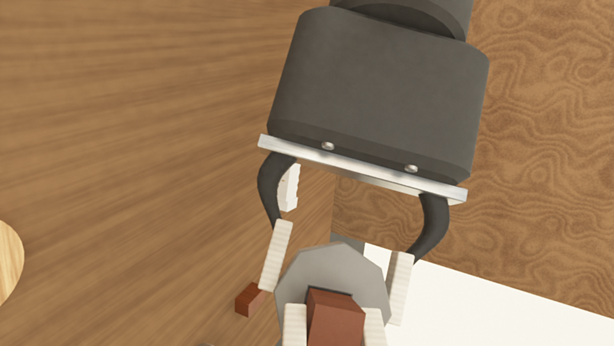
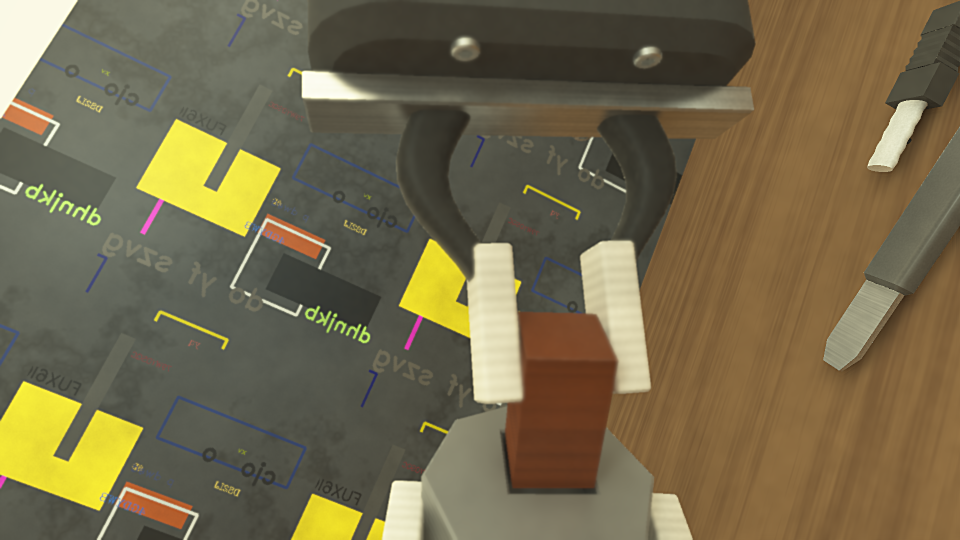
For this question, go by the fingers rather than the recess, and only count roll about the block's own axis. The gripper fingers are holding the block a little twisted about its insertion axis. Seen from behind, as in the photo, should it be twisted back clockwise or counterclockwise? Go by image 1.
Counterclockwise
